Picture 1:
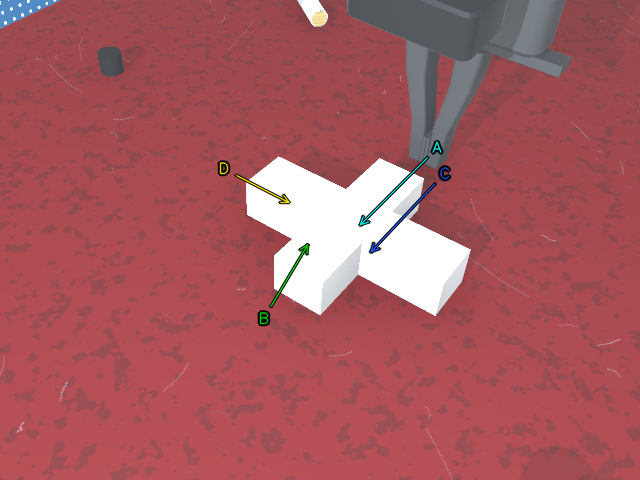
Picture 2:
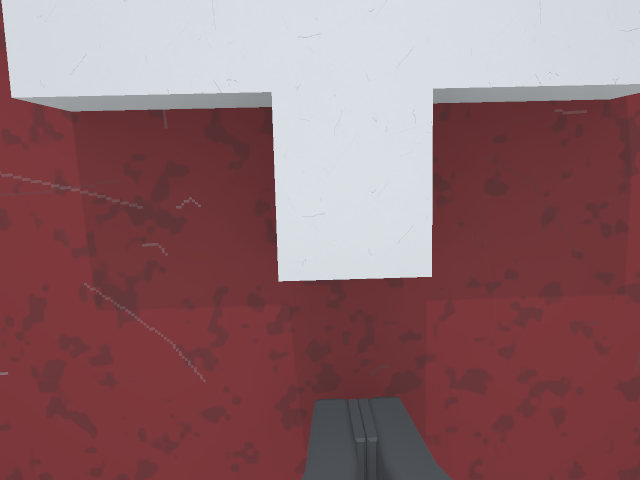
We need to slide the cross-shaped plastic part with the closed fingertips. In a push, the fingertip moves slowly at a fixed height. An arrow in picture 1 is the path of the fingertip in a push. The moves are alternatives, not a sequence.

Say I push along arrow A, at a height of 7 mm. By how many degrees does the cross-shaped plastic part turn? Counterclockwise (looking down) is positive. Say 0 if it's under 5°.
0

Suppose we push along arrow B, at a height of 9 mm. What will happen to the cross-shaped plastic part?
It slides, and turns clockwise by about 10° (seen from above).

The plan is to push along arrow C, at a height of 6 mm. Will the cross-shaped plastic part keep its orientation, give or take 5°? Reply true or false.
false
